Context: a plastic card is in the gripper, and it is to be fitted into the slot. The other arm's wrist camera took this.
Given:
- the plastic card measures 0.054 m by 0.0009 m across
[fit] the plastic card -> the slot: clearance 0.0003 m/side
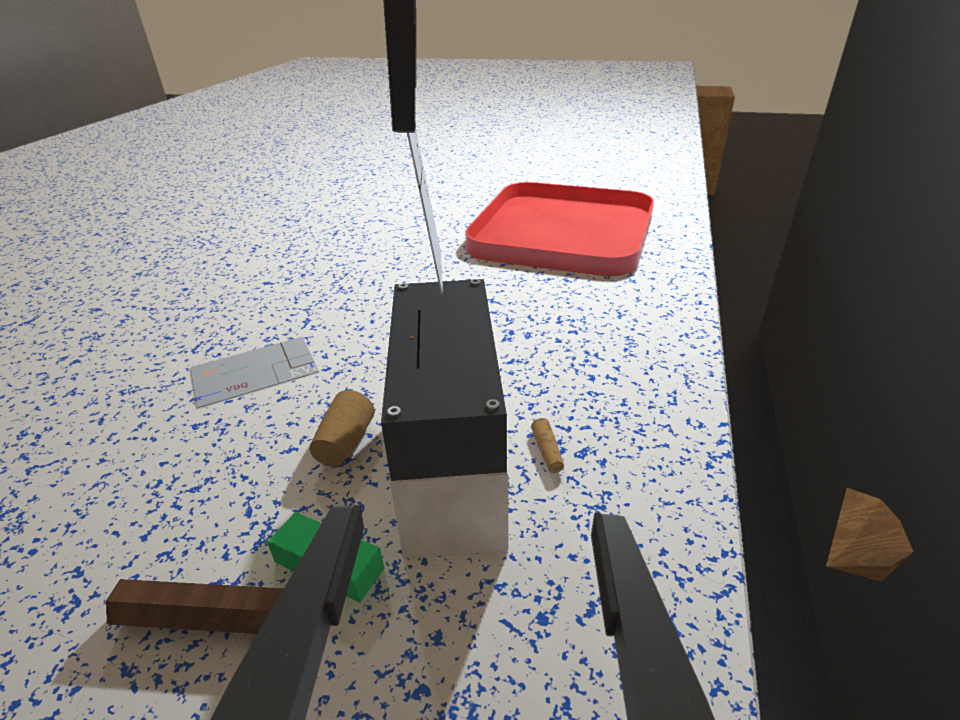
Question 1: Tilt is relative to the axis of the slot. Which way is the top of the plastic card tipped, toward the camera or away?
away

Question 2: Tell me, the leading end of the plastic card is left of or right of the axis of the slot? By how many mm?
right, 14 mm

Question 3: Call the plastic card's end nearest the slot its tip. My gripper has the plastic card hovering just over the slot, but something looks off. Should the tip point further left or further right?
Further left.

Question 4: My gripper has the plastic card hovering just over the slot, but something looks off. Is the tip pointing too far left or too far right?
Too far right.
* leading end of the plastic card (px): (441, 272)
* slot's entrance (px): (418, 337)
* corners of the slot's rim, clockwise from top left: (417, 310), (420, 310), (419, 367), (416, 367)
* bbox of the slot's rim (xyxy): [416, 310, 420, 367]
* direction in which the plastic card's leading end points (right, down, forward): [0.16, 0.86, 0.49]
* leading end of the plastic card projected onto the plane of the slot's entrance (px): (445, 335)
